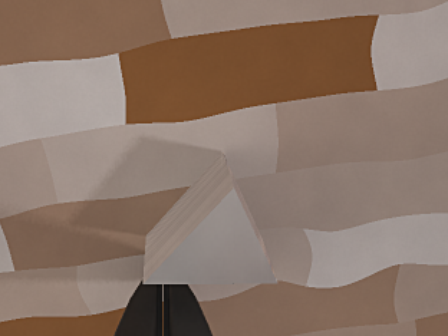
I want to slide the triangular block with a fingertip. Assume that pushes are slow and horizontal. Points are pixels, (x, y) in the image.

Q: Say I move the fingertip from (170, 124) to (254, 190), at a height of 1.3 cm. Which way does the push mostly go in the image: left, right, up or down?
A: right

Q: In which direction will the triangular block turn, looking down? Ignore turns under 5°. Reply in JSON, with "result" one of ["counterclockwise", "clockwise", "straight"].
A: {"result": "clockwise"}
